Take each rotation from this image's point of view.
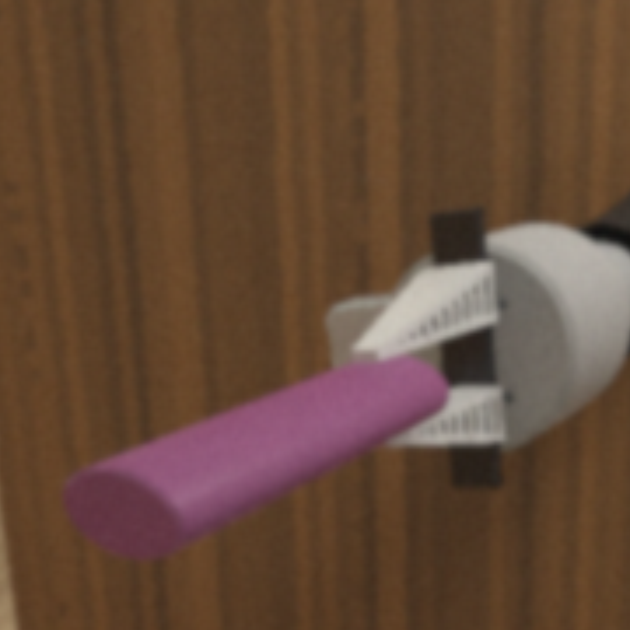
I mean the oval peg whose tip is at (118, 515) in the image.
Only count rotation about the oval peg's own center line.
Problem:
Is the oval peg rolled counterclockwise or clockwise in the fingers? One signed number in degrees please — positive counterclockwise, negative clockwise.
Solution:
-10

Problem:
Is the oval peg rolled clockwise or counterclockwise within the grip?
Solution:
clockwise

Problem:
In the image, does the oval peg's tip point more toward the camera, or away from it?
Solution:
toward
